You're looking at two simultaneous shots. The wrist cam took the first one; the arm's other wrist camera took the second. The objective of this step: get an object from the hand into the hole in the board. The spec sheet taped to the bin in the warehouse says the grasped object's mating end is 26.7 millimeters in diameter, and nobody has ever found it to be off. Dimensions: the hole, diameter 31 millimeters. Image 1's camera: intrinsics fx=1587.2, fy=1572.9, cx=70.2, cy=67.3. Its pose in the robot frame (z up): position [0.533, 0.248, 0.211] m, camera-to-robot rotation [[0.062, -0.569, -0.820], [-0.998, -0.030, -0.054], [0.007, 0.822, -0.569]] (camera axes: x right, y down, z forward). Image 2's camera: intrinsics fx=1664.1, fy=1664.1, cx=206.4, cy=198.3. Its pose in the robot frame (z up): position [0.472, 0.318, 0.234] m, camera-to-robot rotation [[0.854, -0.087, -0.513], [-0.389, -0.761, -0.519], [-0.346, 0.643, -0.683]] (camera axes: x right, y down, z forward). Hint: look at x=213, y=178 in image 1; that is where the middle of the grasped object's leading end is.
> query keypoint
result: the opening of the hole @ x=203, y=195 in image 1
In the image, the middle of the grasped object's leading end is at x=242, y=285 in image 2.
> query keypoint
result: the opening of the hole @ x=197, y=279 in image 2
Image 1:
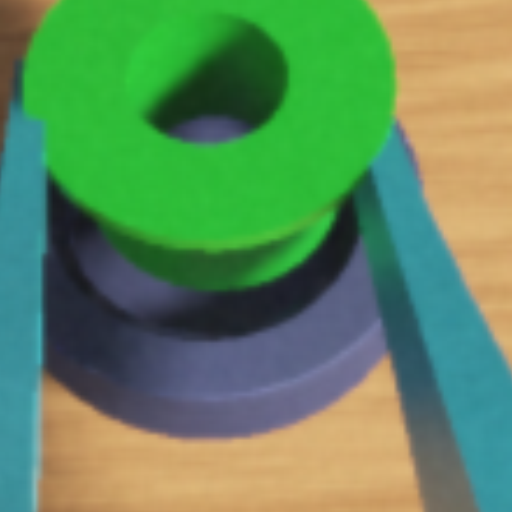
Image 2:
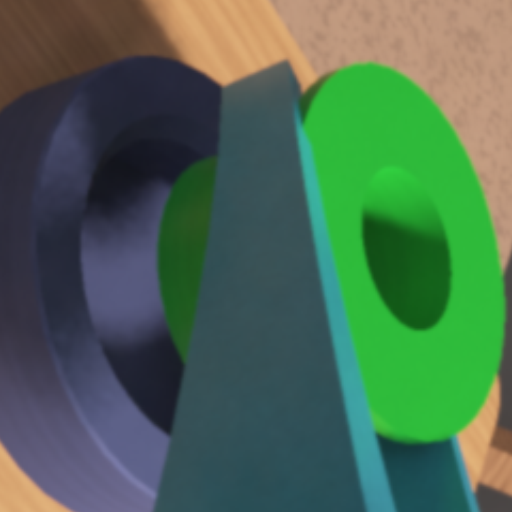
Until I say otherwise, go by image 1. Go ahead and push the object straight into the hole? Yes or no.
Yes. It's lined up and straight, so push it straight in.

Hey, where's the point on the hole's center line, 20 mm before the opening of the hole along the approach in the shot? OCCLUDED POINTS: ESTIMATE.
x=196, y=96

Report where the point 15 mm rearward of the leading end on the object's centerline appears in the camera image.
x=209, y=102

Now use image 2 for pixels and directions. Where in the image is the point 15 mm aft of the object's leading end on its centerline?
x=367, y=257

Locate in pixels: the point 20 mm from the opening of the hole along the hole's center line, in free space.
x=360, y=241

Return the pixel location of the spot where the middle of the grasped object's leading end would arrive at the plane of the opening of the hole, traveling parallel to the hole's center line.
x=199, y=295

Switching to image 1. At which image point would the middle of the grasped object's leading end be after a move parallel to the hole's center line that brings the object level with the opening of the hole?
x=215, y=204

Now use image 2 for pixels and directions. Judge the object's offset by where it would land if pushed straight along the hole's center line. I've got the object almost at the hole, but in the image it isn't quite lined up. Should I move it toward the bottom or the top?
top

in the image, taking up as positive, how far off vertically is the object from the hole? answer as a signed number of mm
-1.6 mm
